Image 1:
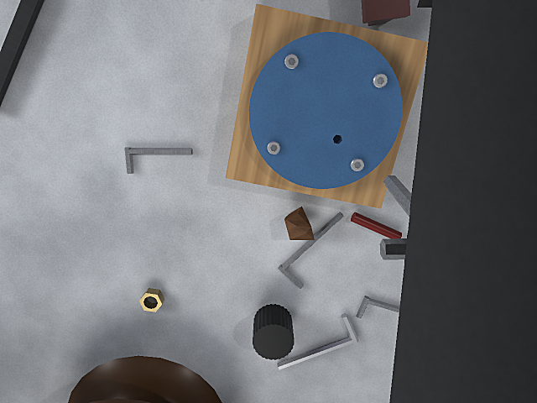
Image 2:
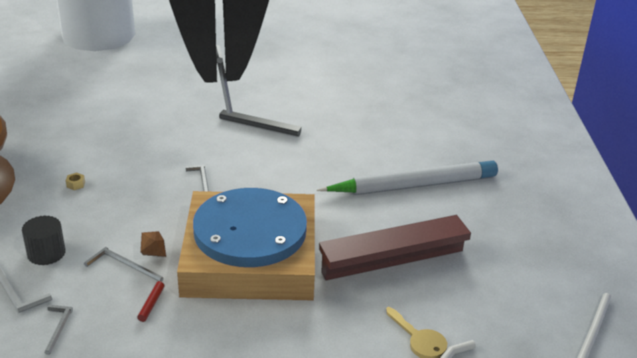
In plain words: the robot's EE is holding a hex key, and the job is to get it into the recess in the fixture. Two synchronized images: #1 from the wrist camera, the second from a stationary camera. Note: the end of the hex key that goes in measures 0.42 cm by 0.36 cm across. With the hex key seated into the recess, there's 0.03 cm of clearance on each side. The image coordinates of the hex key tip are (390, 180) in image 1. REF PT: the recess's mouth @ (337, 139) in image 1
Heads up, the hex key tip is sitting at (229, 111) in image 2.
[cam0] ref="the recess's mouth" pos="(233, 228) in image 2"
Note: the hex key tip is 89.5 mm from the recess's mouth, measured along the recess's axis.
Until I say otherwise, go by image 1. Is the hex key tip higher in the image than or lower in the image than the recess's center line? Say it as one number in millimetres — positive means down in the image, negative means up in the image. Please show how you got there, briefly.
Tip at (390, 180), recess at (337, 139)
Gap along the axis ≈ 89.5 mm
Pushed straight in, it lands at (337, 139)
Its miss has a component of 0.1 px up in the image
Scale that way ≈ 1.99 px/mm
Offset = 0.1 / 1.99 = 0.1 mm
Final answer: -0.1
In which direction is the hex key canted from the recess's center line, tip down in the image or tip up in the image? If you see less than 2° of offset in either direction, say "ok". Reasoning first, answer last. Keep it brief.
Tip at (390, 180)
10 mm back along its center line: (401, 194)
If it were straight, that would be at (401, 189)
The difference has a component of 5.1 px down in the image
At about 3.68 px/mm, that's 5.1 / 3.68 = 1.4 mm
Its back end leans asin(1.4 / 10) = 8° that way, so its tip points up in the image
Final answer: up
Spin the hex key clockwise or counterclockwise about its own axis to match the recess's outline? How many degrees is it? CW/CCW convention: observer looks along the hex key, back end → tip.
Can't tell exactly from this view: somewhere between 29° clockwise and 0°. A closer look or another angle would help.
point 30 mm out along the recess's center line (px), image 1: (349, 148)
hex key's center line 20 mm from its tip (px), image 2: (224, 83)
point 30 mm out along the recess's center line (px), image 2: (232, 191)
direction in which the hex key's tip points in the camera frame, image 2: [0.10, 0.78, 0.61]
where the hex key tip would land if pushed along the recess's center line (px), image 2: (233, 228)
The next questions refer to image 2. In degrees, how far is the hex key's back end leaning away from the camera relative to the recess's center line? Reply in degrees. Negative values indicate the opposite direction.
-2
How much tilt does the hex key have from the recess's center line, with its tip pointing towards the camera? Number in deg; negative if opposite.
-2
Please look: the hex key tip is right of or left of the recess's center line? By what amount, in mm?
0.0 mm
